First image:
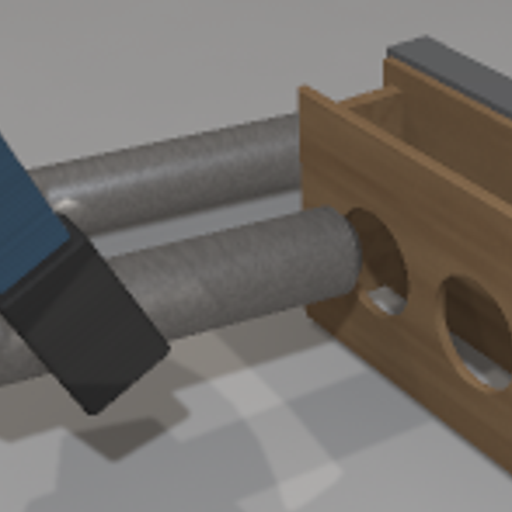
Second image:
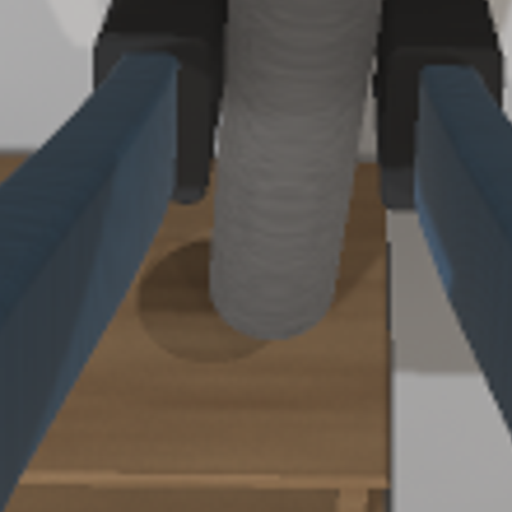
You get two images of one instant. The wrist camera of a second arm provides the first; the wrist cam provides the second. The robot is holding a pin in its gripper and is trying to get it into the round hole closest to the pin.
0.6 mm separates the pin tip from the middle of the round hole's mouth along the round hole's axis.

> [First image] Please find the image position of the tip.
[345, 247]

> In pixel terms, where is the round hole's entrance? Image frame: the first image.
[372, 263]

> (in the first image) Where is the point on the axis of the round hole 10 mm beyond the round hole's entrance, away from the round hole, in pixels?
[317, 285]

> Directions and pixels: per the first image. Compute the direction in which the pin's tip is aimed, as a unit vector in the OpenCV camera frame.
[0.88, -0.24, 0.42]

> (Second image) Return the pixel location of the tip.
[270, 293]

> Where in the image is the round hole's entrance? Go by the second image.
[215, 294]

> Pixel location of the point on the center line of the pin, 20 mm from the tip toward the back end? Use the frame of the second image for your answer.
[283, 189]

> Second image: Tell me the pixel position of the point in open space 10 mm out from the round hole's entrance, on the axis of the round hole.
[212, 239]

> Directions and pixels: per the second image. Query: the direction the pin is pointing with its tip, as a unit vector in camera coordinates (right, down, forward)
[-0.11, 0.72, 0.69]

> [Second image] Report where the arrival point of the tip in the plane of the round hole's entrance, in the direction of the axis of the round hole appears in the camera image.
[271, 296]

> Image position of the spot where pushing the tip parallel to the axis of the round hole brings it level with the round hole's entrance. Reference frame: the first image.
[348, 246]

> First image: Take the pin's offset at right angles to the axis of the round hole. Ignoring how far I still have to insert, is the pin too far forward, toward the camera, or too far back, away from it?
It's too far back.

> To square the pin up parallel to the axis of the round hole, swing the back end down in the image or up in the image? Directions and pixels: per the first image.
down

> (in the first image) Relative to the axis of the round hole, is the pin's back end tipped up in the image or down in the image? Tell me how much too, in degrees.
6° up

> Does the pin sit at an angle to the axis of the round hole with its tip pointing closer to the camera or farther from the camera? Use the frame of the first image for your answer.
closer

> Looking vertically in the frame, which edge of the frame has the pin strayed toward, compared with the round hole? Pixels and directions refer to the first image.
The top edge
